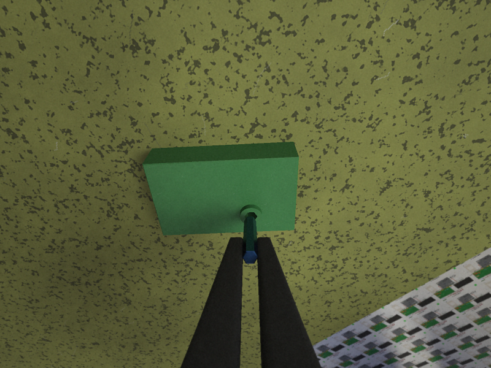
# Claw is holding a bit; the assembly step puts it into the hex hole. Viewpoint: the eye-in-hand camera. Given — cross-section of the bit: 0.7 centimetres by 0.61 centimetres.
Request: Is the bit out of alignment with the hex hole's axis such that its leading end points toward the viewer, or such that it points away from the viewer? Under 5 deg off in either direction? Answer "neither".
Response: away
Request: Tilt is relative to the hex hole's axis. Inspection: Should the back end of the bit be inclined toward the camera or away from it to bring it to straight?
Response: The back end should be inclined 21° away from the camera.
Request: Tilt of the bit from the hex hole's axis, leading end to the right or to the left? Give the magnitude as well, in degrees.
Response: 1 deg right
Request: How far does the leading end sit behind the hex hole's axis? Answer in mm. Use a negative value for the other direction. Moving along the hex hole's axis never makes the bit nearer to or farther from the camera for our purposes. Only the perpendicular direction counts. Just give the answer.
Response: -1
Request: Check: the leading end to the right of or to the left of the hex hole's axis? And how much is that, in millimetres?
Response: 1 mm left
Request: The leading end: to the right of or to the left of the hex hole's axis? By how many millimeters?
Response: 1 mm left
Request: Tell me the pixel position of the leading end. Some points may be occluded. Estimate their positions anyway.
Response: (250,221)
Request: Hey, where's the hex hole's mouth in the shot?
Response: (250,216)
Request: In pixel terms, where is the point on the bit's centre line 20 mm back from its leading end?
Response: (250,234)
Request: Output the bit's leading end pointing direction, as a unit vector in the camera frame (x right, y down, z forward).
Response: [0.01, -0.22, 0.98]
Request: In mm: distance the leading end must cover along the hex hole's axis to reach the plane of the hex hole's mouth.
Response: 5 mm
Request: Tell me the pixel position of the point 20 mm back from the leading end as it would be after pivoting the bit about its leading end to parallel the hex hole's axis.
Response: (250,246)
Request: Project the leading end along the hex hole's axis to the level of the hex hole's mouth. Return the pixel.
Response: (249,215)
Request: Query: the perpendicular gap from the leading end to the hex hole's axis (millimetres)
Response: 1
